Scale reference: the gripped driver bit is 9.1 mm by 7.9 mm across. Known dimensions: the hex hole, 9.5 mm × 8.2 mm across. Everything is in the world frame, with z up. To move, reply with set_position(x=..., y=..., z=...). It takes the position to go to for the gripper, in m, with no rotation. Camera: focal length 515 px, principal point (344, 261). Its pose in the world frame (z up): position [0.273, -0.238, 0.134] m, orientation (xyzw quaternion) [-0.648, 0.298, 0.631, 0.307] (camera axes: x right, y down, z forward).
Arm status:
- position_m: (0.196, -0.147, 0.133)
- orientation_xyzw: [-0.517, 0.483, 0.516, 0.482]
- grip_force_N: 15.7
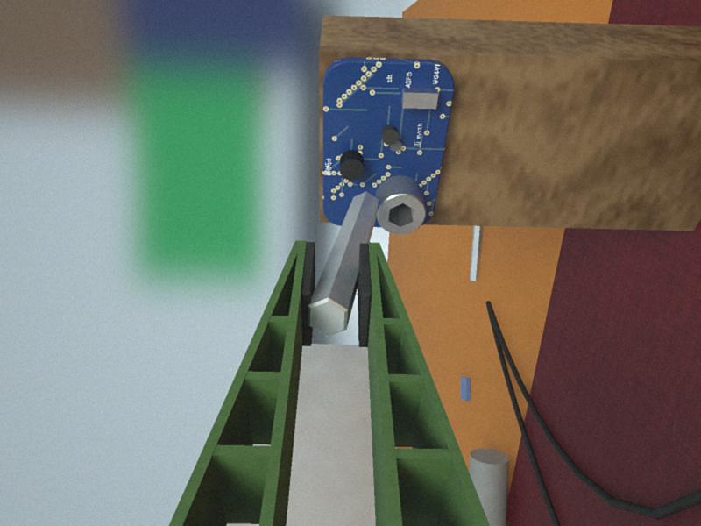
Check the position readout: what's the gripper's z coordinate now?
0.133
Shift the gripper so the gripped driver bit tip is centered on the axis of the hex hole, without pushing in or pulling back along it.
set_position(x=0.191, y=-0.147, z=0.121)
